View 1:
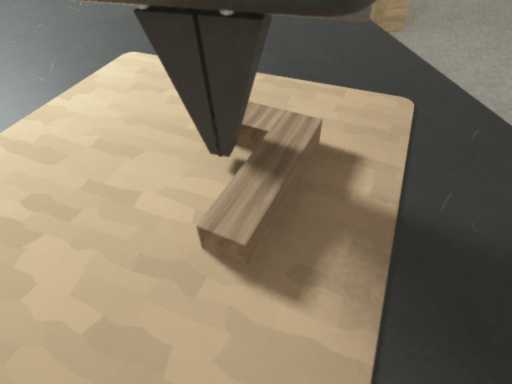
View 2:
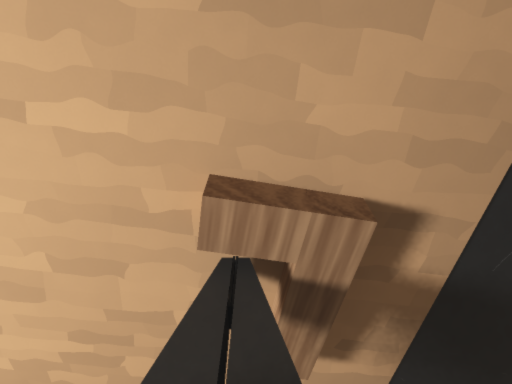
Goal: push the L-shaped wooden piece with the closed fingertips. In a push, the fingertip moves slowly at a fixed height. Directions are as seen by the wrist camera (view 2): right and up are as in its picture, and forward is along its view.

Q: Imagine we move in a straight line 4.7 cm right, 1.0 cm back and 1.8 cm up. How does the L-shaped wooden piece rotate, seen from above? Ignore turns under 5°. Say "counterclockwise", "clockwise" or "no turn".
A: clockwise

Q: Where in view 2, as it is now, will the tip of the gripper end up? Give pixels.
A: (351, 229)

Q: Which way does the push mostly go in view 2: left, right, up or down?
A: right

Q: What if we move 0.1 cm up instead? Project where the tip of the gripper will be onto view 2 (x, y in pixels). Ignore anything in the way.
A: (236, 265)
